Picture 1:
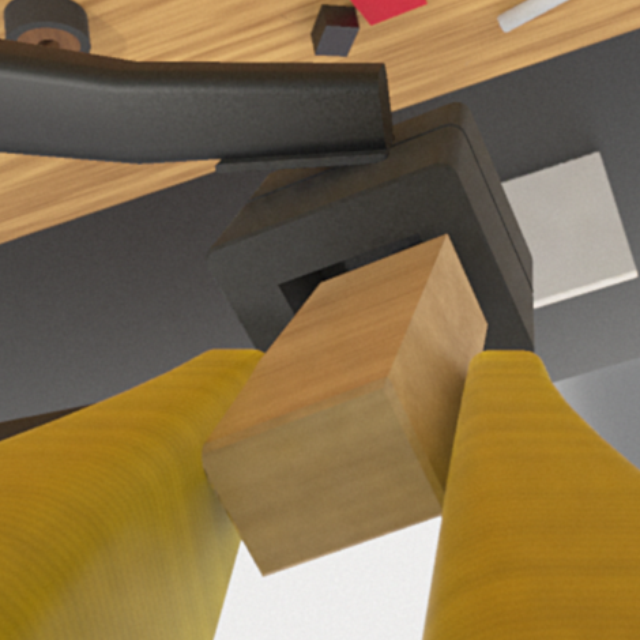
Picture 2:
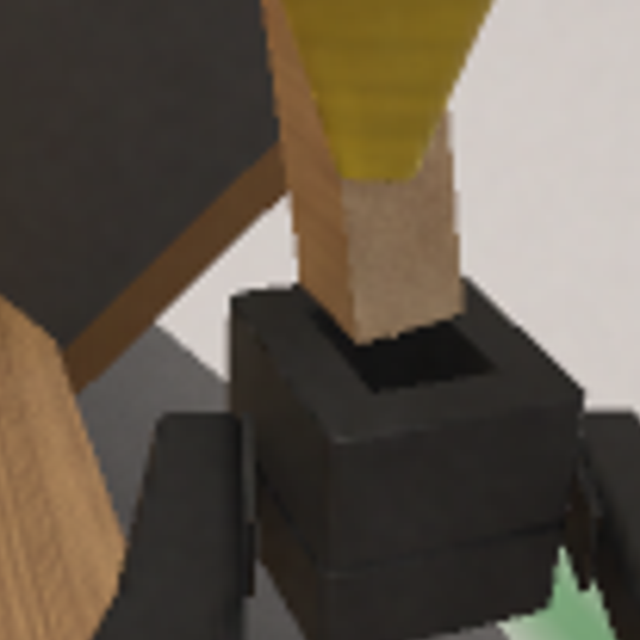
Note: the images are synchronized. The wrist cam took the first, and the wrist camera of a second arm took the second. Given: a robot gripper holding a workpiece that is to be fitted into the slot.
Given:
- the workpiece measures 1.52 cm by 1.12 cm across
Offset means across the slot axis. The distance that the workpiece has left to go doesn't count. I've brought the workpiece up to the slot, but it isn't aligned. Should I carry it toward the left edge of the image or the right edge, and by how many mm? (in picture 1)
The left edge, 3.2 mm
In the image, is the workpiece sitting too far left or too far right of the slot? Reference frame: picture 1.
Right
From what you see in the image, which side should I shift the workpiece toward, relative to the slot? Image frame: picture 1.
The left
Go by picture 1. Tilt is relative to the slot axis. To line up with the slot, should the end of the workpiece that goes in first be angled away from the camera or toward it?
toward
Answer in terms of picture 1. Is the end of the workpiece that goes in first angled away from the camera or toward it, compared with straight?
away
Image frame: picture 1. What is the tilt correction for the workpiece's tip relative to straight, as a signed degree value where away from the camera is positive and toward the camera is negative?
-7°
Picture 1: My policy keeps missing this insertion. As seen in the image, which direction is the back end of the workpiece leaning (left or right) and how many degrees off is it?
Left, 4 degrees
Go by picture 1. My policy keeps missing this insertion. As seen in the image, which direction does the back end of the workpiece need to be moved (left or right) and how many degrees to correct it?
Right, 4 degrees
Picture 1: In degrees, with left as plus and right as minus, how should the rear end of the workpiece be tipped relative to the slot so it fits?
-4°
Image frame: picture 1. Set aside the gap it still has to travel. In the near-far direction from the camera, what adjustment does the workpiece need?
Move it farther from the camera.
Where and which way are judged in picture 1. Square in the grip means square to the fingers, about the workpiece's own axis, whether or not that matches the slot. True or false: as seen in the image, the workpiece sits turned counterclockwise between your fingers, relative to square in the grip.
True
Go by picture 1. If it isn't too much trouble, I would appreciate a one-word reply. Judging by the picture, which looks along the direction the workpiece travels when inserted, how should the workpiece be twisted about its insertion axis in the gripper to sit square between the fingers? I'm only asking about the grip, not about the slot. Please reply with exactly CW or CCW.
CW
